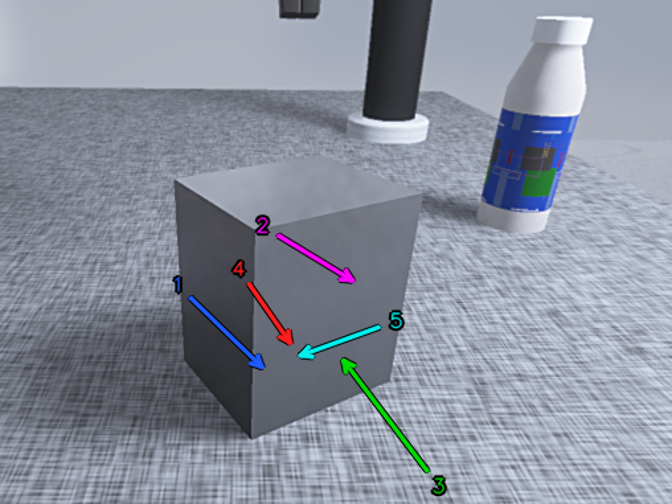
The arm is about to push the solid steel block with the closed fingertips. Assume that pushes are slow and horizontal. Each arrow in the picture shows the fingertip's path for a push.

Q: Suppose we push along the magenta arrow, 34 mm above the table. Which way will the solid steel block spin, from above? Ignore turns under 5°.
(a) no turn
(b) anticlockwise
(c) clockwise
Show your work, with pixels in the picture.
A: The push goes from (278, 235) to (352, 280).
In the picture, it goes mostly right.
The center of mass is at (289, 286). Projected to the push's height, it's at (288, 301).
The push's line passes above the center of mass.
Pushing right, above the center of mass, turns it clockwise.
Answer: c
